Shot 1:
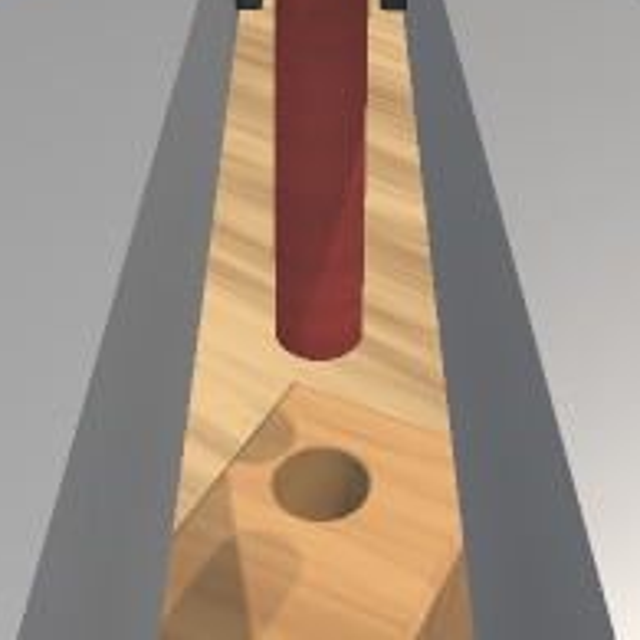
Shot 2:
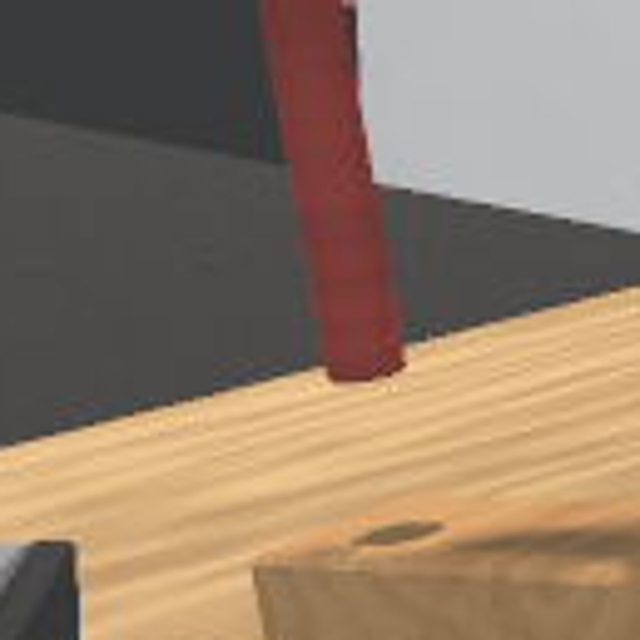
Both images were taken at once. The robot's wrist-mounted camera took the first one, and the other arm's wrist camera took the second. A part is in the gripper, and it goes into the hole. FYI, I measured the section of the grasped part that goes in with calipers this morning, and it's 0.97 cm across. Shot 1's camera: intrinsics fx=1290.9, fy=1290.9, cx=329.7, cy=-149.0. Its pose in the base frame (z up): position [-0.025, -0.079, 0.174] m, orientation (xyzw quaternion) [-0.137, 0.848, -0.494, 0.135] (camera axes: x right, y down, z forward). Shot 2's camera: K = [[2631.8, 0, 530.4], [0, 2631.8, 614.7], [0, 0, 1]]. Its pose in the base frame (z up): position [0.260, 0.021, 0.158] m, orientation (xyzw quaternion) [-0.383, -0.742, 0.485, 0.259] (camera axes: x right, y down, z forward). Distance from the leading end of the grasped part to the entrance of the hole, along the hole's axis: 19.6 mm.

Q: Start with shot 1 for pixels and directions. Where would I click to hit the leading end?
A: (318, 335)
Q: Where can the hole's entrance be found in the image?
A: (320, 481)
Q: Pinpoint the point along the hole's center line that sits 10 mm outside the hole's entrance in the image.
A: (321, 409)
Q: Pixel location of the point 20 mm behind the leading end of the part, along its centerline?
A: (320, 175)
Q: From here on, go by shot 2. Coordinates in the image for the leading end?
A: (367, 376)
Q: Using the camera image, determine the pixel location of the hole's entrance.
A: (397, 533)
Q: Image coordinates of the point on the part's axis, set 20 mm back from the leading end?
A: (337, 210)
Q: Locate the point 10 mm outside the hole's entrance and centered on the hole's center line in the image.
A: (383, 453)
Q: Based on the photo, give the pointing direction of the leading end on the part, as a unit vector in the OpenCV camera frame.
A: [0.16, 0.95, 0.25]
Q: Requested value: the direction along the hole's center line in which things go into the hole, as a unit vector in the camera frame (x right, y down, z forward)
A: [0.16, 0.95, 0.25]
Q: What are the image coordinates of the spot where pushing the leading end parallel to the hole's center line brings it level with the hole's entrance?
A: (395, 533)
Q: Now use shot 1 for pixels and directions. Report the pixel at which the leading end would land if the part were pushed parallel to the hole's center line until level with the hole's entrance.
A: (318, 480)
